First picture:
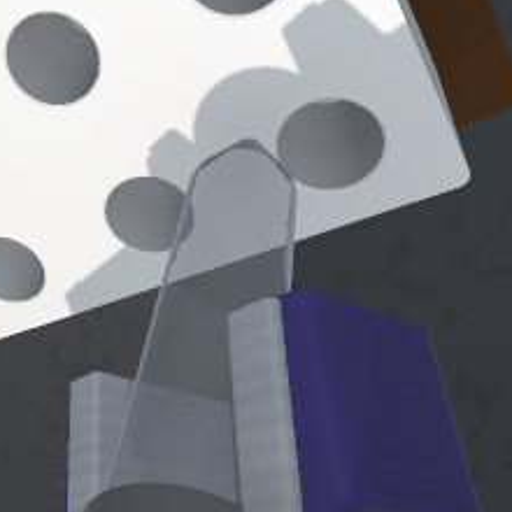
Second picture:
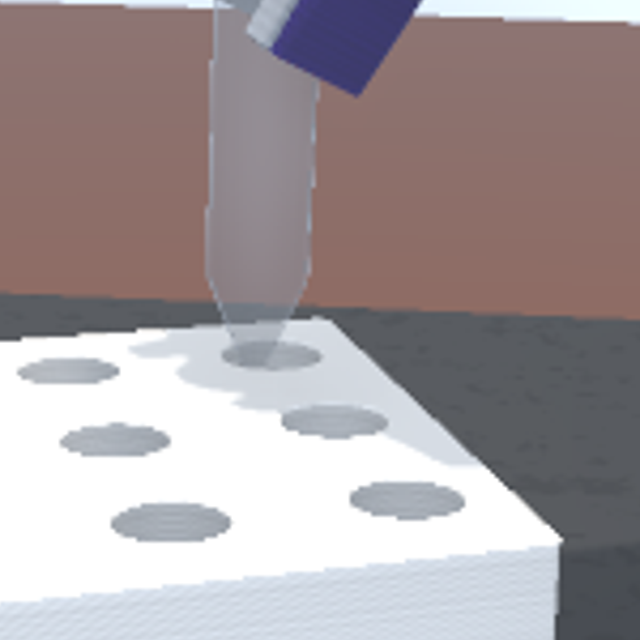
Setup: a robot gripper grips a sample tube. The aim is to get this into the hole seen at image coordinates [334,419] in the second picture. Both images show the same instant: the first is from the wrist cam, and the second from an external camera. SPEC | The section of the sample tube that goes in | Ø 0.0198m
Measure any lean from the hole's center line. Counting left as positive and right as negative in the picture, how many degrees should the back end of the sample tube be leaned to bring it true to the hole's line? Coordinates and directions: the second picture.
2°
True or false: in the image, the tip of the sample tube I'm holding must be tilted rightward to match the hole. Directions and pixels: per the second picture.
True
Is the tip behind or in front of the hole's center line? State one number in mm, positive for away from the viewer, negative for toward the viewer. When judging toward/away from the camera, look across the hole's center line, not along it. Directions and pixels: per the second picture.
25
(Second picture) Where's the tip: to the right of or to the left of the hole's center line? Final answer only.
left
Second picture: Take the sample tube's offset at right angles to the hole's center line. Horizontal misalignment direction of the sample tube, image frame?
left
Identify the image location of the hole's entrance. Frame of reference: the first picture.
(148, 217)
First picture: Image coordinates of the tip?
(249, 148)
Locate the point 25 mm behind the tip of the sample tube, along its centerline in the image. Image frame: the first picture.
(237, 217)
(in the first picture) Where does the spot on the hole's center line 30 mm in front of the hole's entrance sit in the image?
(122, 297)
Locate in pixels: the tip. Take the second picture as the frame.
(253, 363)
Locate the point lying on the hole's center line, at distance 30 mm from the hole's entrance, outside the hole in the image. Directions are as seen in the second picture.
(337, 263)
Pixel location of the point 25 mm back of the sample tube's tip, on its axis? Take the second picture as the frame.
(258, 239)
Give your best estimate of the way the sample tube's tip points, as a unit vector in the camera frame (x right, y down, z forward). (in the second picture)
[-0.05, 0.90, 0.43]
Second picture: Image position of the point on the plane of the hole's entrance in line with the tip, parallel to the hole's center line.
(253, 376)
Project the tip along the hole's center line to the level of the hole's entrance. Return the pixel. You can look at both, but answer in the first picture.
(250, 142)
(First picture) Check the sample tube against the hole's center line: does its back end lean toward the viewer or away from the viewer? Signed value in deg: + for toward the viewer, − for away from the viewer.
-2
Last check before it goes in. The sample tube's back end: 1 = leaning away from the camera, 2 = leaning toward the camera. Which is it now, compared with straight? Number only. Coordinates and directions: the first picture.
1
